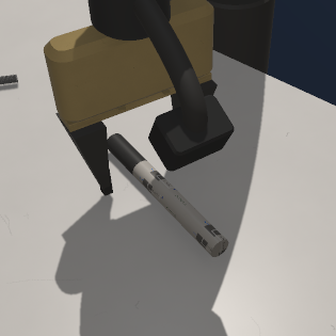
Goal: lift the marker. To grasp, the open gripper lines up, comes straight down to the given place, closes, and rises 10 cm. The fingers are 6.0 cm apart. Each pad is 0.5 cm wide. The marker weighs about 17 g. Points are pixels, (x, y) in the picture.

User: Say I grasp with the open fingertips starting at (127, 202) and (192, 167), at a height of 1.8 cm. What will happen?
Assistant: The fingers miss it, and close on air.
